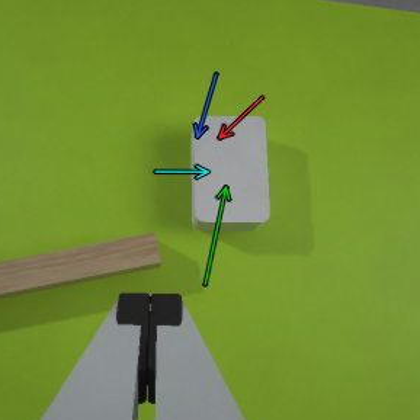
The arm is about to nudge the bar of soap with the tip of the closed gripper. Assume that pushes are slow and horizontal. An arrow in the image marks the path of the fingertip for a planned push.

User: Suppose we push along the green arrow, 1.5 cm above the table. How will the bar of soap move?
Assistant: It slides along with almost no turn.
